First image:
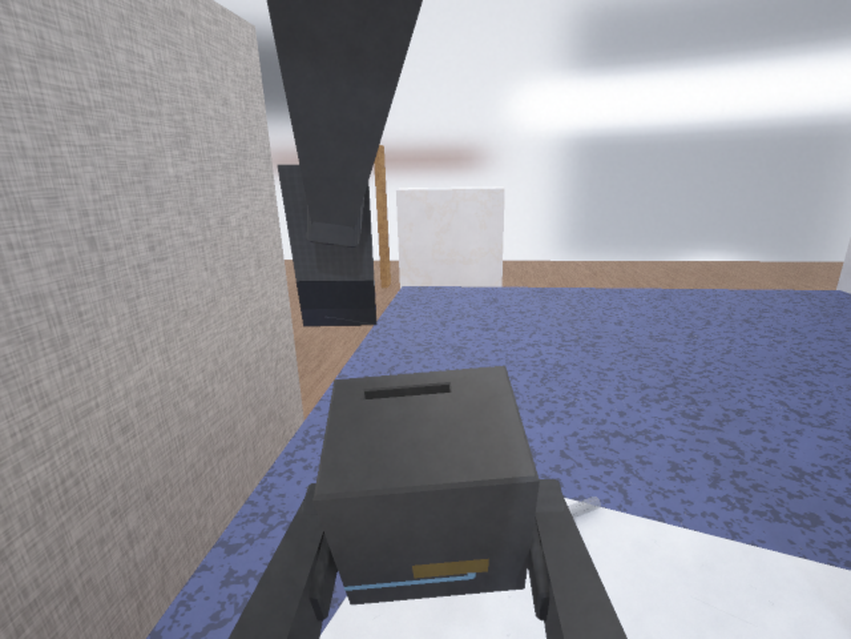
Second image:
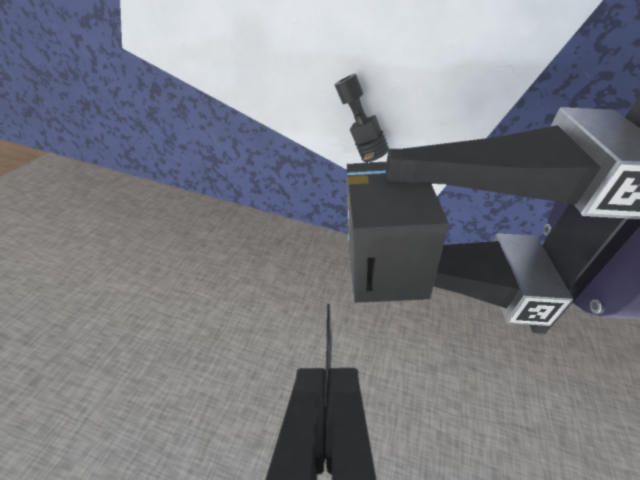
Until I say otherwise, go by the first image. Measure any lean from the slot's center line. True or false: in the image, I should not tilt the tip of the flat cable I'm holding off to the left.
True

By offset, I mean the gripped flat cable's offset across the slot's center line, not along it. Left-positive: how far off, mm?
10.1 mm

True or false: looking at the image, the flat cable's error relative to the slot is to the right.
False

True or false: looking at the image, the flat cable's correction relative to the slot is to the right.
True

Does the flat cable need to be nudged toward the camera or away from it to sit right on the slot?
Toward it

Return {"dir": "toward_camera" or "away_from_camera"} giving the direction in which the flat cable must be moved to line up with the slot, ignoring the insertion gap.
{"dir": "toward_camera"}

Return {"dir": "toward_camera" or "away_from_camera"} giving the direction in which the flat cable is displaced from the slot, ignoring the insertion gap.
{"dir": "away_from_camera"}
